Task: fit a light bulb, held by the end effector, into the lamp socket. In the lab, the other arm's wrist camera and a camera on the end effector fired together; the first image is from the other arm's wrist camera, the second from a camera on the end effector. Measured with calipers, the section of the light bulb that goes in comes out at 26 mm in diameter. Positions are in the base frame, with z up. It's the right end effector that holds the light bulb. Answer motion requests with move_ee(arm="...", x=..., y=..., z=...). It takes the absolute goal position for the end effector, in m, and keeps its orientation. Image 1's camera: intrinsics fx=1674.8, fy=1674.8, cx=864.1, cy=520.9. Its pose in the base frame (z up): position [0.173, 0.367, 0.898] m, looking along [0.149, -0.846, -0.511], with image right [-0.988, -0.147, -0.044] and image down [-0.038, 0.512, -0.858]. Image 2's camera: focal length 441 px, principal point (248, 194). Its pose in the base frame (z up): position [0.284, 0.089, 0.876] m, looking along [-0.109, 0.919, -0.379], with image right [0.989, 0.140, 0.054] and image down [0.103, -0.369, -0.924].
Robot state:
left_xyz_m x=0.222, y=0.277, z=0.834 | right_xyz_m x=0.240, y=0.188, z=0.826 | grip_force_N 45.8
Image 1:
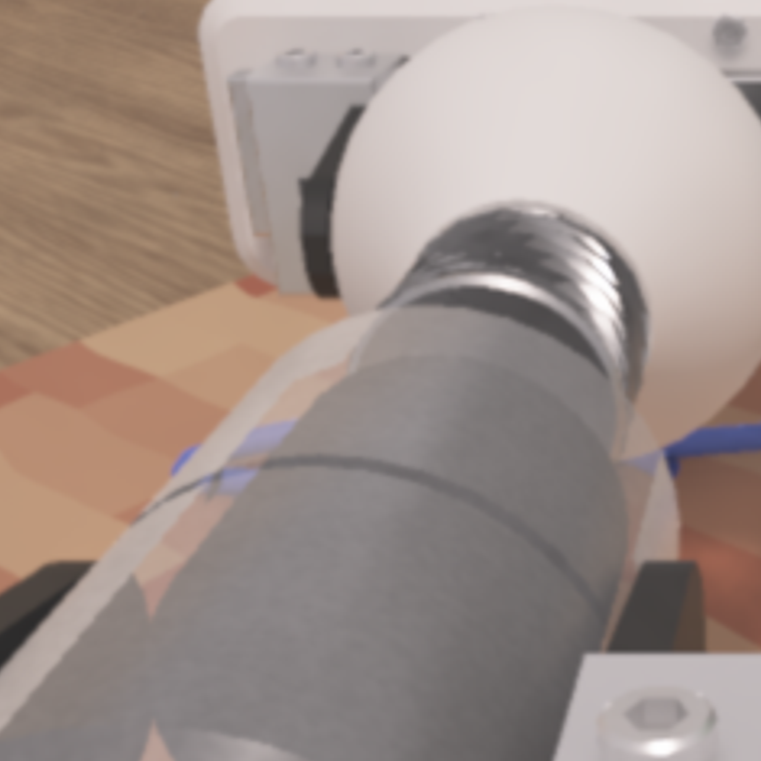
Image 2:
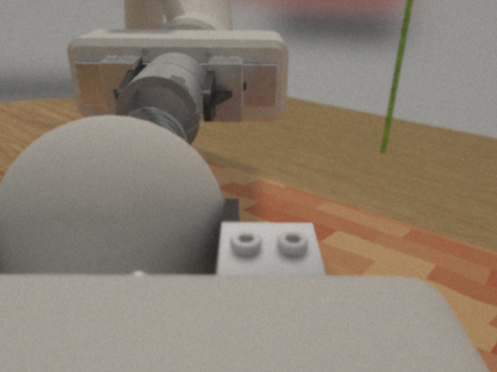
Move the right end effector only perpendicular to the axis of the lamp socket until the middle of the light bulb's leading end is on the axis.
move_ee(arm="right", x=0.238, y=0.188, z=0.827)

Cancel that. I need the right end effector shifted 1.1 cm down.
move_ee(arm="right", x=0.240, y=0.188, z=0.815)
